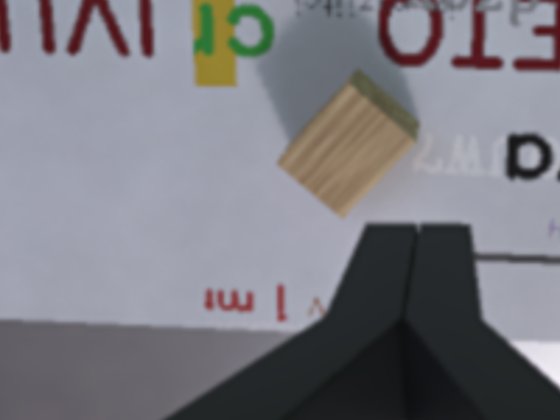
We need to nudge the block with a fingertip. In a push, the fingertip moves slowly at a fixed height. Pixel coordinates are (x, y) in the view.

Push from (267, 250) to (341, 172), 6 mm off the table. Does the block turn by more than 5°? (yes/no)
yes
